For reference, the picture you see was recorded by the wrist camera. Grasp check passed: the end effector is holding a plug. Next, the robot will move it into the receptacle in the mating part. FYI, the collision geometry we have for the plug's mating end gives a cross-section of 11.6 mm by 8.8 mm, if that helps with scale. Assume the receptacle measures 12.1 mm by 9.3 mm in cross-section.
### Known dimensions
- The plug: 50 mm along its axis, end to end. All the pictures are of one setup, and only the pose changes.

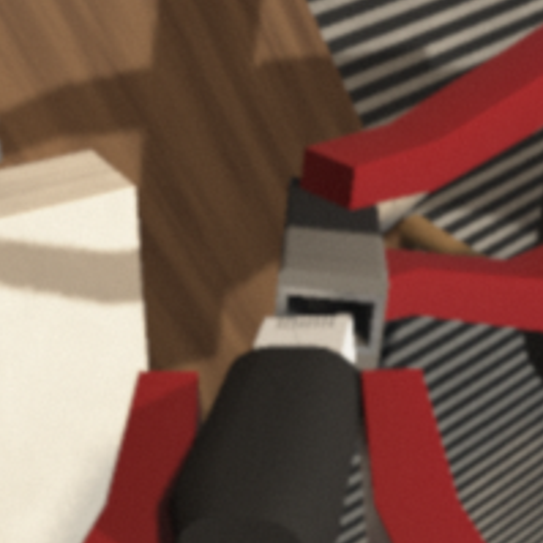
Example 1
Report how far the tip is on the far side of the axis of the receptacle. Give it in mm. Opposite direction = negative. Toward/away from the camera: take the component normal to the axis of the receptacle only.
+1.2
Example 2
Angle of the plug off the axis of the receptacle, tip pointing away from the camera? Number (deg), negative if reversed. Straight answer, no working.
+1

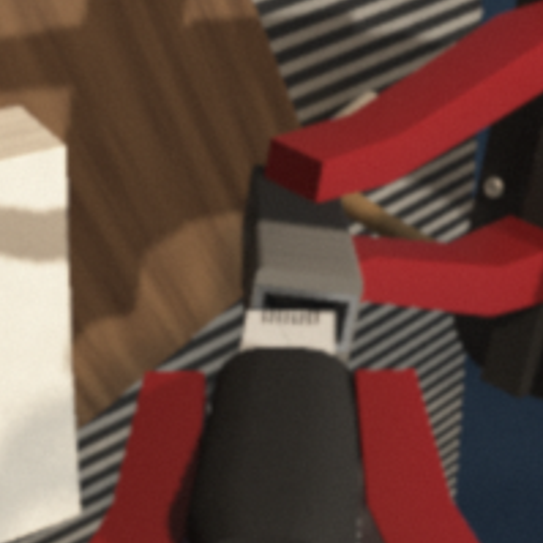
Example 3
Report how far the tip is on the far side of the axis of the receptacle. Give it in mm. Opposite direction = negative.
-1.4
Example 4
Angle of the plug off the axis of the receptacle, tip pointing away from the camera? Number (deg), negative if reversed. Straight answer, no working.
+1

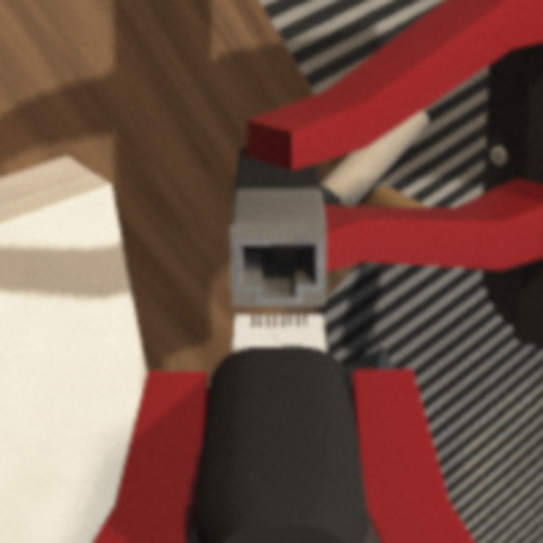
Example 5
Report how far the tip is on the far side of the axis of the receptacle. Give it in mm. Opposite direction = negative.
0.0
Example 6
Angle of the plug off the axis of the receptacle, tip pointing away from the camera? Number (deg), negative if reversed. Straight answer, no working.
0

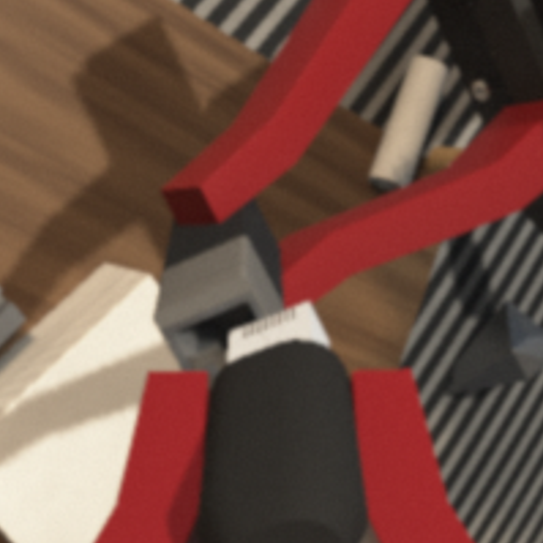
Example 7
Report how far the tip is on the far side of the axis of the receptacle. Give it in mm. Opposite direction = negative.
-3.6
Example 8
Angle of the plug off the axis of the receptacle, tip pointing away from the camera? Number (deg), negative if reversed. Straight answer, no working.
-1

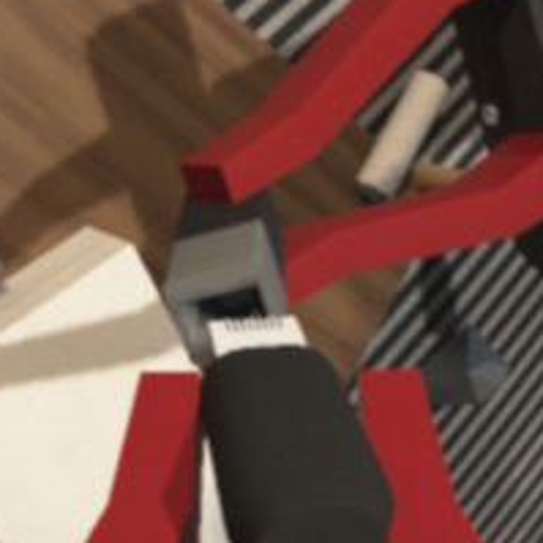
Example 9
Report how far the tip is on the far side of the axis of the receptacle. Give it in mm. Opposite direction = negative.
-1.8
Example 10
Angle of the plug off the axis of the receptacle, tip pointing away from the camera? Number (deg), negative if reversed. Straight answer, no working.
+3

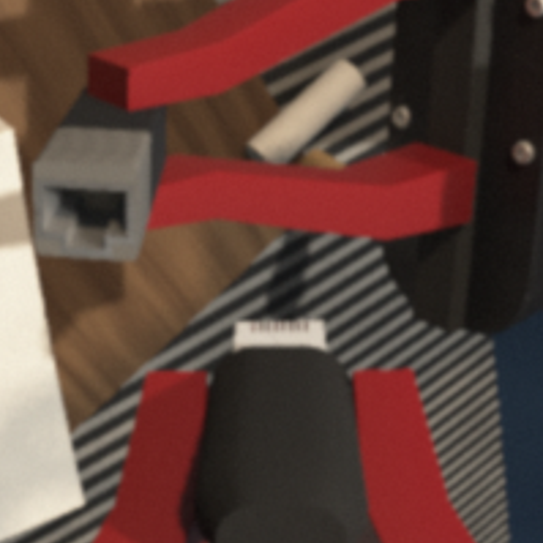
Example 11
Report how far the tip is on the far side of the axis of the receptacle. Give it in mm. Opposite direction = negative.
+9.0
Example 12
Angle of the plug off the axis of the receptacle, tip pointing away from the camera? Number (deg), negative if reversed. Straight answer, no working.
+5

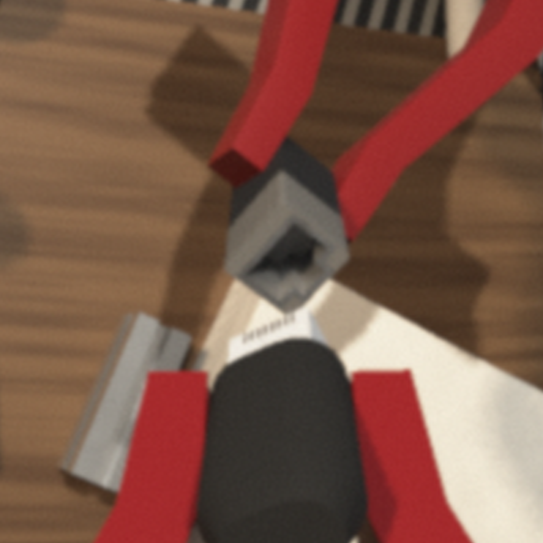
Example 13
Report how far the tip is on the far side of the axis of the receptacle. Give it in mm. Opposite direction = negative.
+0.3
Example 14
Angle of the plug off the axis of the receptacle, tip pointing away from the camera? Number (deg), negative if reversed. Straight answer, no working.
+4
